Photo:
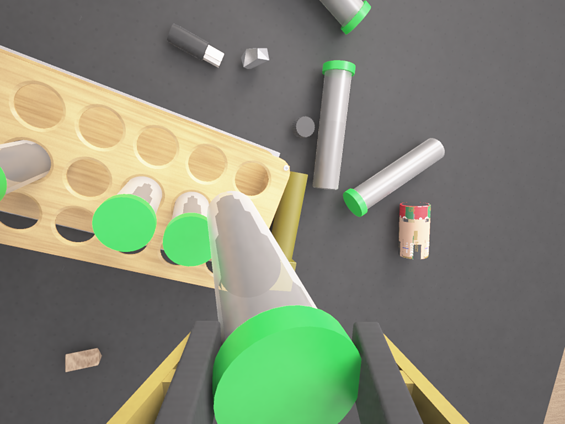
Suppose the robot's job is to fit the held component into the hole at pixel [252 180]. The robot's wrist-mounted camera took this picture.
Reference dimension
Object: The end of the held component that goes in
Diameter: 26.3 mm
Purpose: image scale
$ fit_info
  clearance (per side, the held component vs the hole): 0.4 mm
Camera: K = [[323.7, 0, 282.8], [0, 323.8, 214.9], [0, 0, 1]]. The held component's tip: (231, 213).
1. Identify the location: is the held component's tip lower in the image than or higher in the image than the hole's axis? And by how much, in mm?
0.8 mm lower
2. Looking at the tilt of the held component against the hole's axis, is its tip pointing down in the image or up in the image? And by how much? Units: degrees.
0.0°
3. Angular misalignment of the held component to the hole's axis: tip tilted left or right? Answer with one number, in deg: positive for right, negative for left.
0.0
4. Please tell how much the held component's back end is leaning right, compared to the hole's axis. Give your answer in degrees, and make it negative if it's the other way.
0.0
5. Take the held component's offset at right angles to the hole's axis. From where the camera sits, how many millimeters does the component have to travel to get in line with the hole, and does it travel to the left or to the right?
24.7 mm, to the right
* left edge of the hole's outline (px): (235, 180)
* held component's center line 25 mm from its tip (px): (236, 229)
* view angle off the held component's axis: 18.5°
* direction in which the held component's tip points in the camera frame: [-0.25, -0.31, 0.92]
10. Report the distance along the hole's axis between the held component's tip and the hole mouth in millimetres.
Hard to tell at this size: about 56 to 83 mm. A closer look would settle it.
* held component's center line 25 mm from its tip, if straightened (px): (236, 229)
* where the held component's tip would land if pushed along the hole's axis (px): (220, 182)
